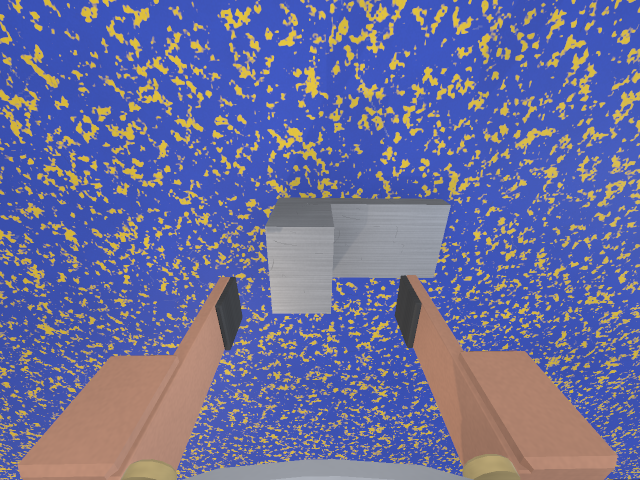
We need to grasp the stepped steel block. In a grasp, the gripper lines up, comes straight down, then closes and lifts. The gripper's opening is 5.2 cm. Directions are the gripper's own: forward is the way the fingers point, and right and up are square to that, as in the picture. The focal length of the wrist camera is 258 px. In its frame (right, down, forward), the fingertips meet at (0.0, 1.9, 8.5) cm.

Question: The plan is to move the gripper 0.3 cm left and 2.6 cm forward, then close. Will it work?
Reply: Yes.

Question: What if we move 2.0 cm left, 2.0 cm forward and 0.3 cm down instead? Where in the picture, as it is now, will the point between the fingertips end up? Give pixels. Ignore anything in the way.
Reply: (268, 271)

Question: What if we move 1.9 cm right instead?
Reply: (376, 296)

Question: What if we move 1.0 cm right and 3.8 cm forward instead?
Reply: (340, 245)

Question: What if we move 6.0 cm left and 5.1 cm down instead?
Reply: (173, 397)
